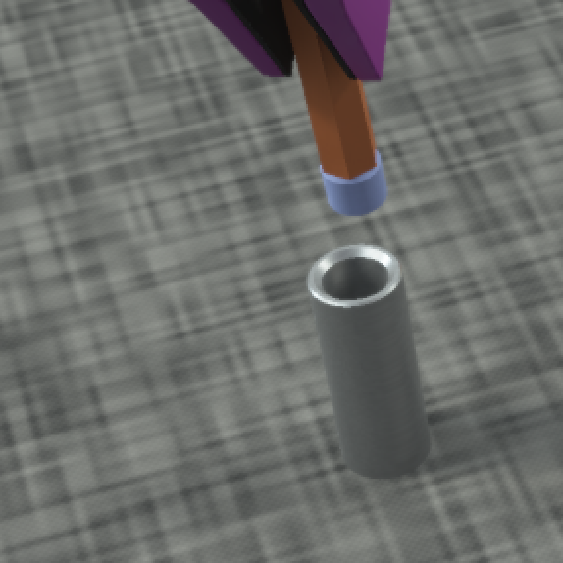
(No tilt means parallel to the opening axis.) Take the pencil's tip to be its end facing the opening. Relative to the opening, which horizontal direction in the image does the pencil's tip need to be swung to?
Left

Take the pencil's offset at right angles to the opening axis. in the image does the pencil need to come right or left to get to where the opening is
left

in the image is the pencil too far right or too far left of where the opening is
too far right

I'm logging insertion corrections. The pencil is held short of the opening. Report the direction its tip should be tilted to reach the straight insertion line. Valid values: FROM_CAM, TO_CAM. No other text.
TO_CAM
